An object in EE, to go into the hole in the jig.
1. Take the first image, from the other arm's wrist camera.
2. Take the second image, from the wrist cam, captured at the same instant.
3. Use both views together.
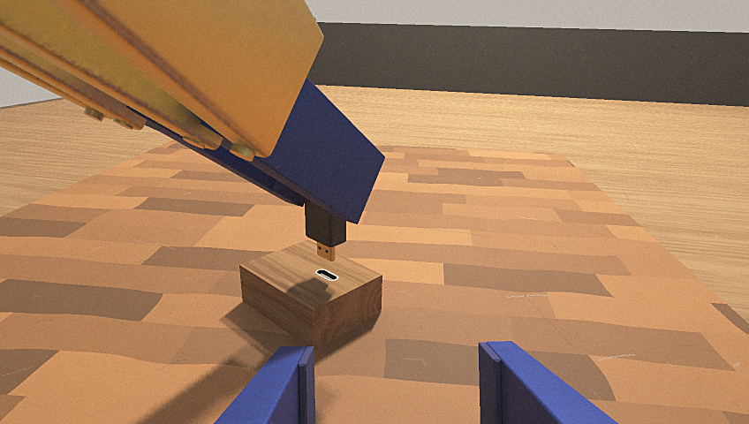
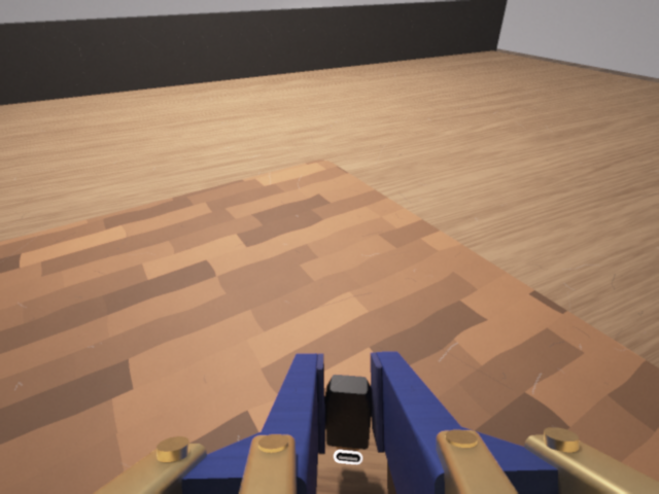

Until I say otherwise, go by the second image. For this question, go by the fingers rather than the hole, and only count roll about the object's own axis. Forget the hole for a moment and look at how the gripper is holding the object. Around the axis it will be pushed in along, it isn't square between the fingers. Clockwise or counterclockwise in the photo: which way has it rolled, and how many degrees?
clockwise, 7 degrees
